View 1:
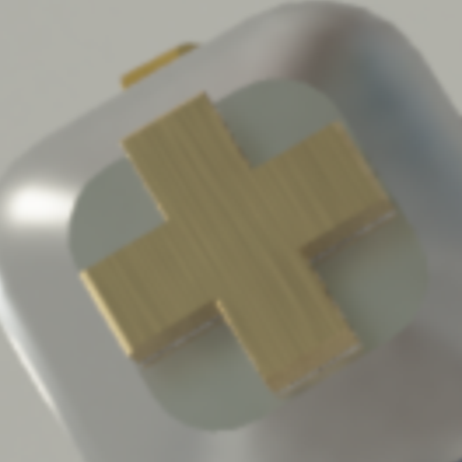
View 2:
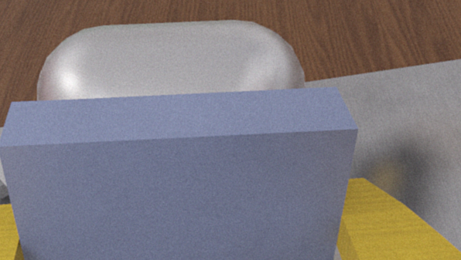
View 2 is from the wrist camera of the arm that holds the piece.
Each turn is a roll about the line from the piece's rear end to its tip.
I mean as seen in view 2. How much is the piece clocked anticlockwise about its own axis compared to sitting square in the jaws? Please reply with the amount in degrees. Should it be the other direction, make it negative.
-2

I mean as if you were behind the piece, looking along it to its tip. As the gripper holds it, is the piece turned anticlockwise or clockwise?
Clockwise

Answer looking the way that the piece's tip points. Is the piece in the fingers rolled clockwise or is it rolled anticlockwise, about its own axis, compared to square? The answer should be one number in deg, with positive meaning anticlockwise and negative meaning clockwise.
-2
